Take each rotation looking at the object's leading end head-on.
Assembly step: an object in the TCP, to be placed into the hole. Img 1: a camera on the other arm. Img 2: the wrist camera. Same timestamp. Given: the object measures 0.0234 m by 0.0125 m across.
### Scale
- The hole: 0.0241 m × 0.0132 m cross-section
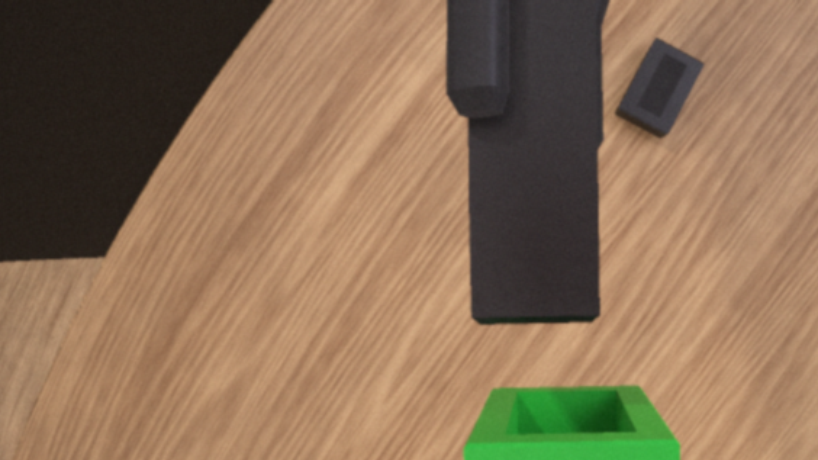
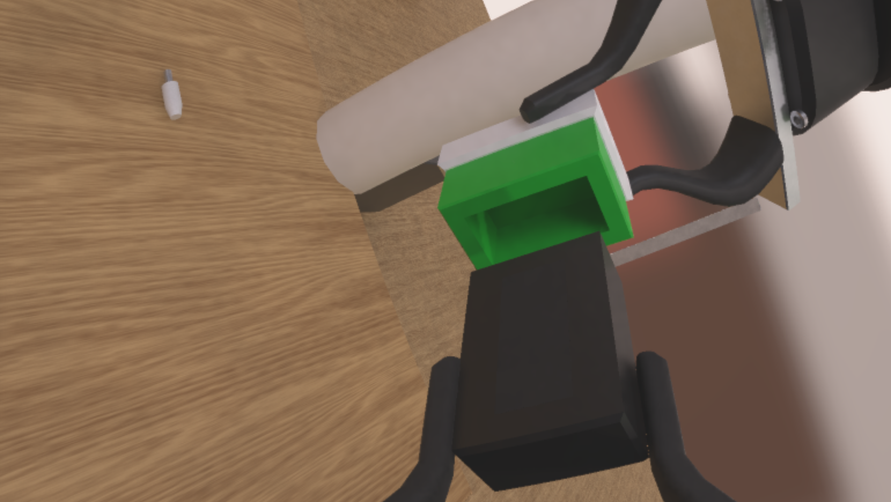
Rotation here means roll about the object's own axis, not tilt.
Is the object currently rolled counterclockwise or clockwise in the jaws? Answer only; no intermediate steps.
clockwise
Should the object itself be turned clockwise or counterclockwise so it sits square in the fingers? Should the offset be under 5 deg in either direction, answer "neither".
counterclockwise
